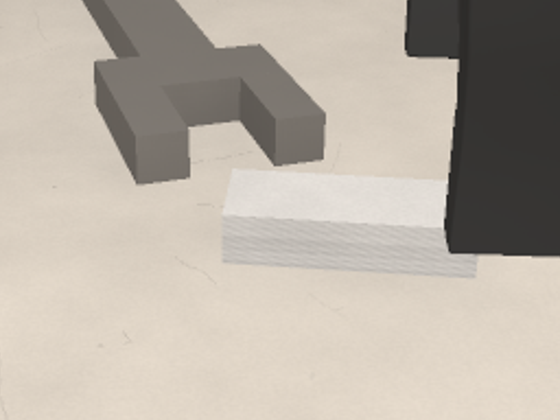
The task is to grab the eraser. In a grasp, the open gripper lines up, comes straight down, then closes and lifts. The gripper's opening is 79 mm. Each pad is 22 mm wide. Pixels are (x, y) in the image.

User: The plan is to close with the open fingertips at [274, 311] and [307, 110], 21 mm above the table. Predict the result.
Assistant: The fingers miss it, and close on air.
